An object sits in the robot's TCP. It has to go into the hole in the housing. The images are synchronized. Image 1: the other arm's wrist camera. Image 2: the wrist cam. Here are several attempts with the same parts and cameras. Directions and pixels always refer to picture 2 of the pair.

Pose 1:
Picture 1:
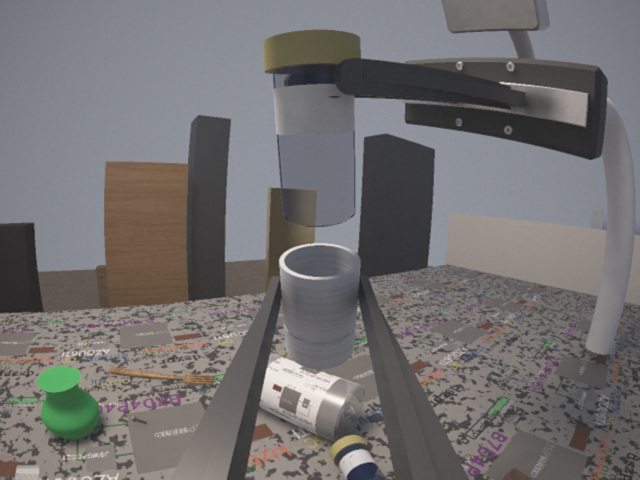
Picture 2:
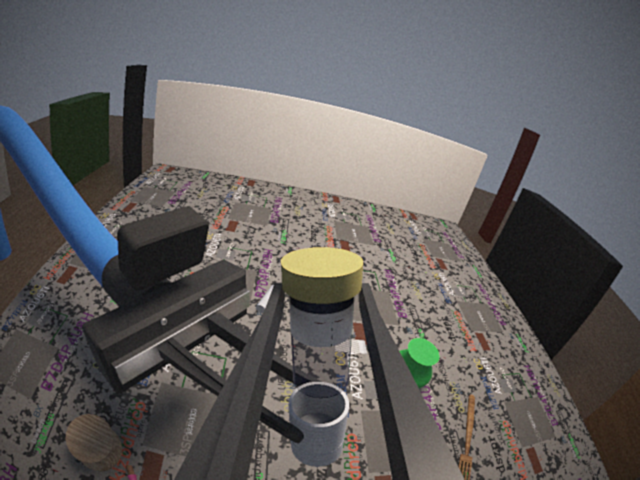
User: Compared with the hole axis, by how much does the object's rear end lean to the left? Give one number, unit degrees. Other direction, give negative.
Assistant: +1
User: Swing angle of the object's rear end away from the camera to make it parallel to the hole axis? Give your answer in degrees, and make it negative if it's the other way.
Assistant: -4
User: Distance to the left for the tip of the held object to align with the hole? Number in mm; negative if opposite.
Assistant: +0.6
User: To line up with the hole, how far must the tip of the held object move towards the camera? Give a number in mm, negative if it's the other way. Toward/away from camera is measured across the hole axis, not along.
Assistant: -0.1

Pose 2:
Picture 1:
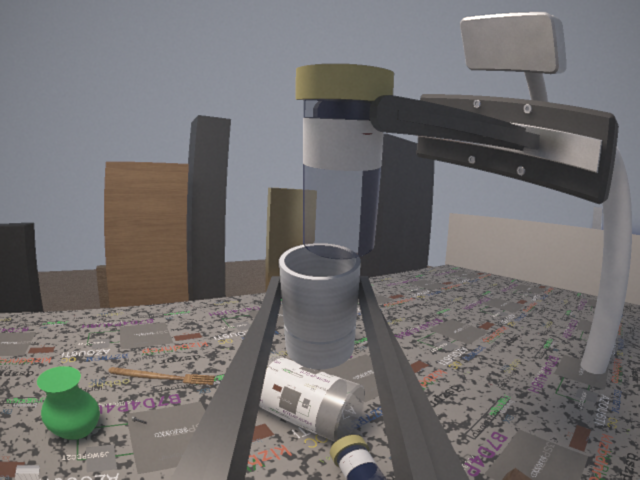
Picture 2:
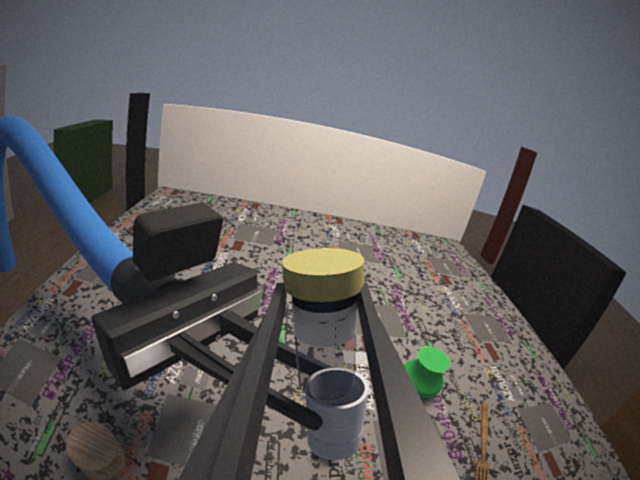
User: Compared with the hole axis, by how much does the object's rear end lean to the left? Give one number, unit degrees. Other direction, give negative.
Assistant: +2
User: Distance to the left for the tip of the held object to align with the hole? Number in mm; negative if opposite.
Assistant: -5.2
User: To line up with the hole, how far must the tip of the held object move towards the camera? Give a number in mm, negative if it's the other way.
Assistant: -5.1

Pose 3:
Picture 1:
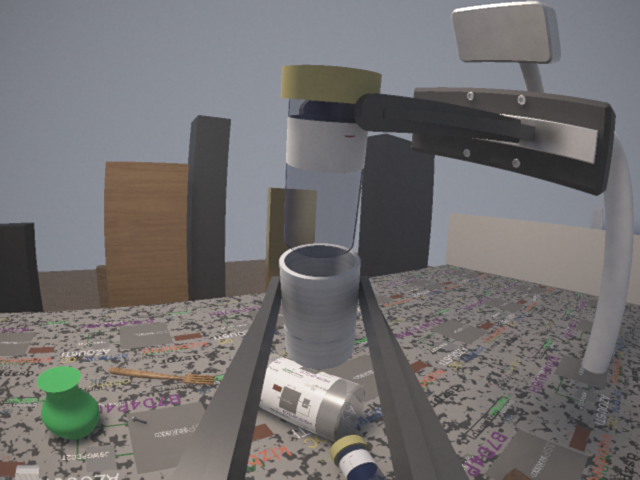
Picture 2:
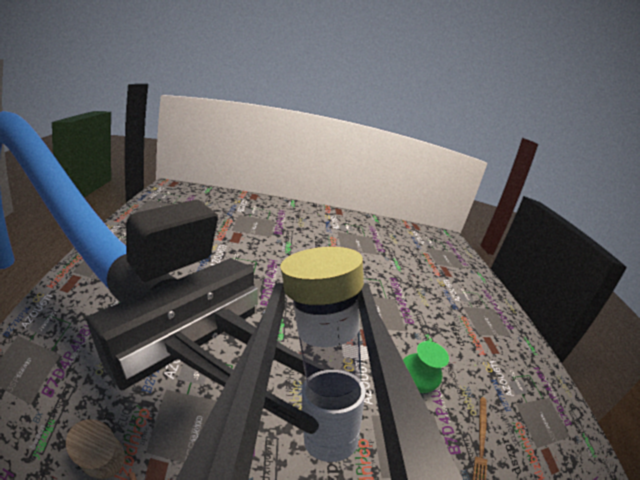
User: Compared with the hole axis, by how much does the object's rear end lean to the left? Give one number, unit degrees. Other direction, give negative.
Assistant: +6
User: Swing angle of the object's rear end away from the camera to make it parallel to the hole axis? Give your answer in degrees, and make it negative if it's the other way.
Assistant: +1
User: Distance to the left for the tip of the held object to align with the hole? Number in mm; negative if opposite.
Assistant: +0.1
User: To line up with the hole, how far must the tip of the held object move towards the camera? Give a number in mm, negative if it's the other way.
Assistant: +0.4
